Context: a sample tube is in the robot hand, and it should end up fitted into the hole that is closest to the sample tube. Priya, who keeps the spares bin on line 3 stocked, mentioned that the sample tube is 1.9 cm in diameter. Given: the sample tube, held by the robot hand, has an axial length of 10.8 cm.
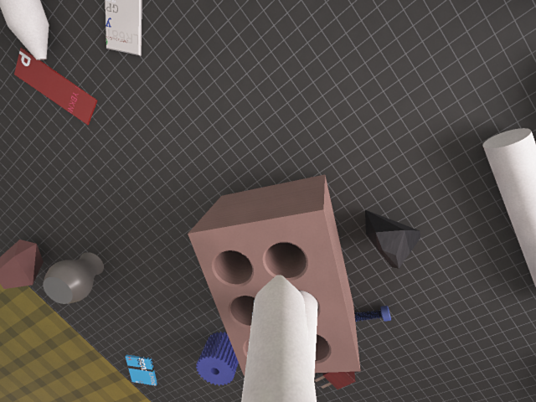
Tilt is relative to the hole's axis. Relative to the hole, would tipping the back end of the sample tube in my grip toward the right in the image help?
No

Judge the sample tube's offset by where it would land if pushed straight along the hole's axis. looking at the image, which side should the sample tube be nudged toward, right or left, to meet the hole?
right

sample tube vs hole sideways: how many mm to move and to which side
0.7 mm, right

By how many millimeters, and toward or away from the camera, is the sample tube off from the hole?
0.9 mm toward the camera.

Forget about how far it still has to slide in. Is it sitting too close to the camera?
Yes

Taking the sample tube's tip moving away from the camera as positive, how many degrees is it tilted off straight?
6°

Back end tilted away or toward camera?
toward
